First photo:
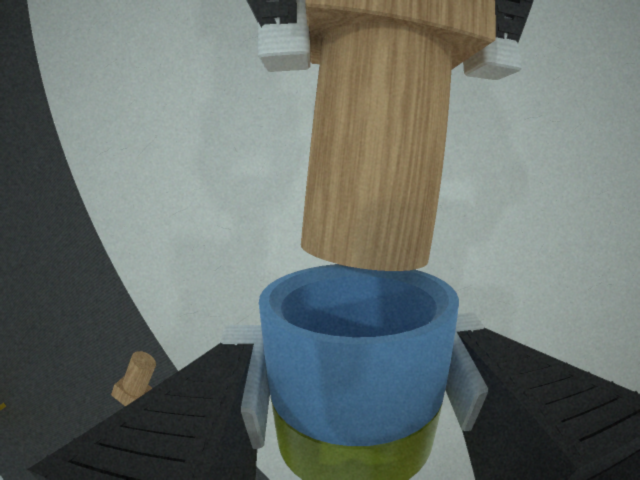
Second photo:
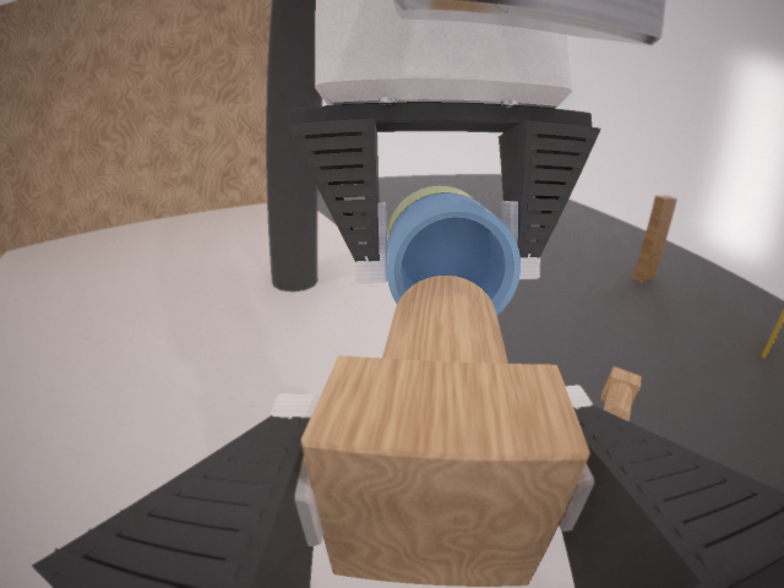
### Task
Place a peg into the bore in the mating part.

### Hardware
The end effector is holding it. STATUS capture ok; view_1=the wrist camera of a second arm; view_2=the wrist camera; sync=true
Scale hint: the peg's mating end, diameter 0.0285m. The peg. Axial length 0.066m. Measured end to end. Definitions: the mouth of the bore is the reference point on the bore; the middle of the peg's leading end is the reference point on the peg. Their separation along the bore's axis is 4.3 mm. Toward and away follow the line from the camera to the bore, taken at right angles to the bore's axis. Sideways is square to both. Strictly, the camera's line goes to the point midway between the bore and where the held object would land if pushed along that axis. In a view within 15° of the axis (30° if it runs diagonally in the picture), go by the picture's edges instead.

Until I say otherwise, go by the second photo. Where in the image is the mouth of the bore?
(455, 272)

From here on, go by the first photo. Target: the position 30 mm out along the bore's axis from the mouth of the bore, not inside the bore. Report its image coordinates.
(357, 125)

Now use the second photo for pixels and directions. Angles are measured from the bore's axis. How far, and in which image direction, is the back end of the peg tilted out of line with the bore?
7.4° to the left

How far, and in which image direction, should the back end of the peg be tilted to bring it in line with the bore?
7.4° to the right

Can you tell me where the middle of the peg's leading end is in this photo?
(445, 324)

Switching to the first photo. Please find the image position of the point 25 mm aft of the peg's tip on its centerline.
(378, 137)

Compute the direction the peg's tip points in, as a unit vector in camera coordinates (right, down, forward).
[-0.10, 0.97, 0.22]

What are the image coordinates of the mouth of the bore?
(359, 292)

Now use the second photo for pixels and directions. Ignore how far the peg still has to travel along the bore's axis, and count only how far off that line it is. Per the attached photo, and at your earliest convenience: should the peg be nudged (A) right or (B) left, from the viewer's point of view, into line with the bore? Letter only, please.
A

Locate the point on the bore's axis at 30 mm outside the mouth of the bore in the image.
(478, 321)

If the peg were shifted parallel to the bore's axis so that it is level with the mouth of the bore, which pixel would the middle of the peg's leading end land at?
(443, 317)

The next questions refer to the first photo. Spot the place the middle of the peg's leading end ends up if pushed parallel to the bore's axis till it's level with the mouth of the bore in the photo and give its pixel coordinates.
(364, 269)

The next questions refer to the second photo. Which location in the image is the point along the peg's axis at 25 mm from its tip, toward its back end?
(444, 377)

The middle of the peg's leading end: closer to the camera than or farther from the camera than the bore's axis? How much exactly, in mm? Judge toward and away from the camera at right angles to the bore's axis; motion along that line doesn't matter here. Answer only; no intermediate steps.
11.6 mm farther

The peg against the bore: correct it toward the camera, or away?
toward the camera

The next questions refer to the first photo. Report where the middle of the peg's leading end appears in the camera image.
(364, 250)

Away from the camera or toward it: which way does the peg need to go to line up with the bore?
toward
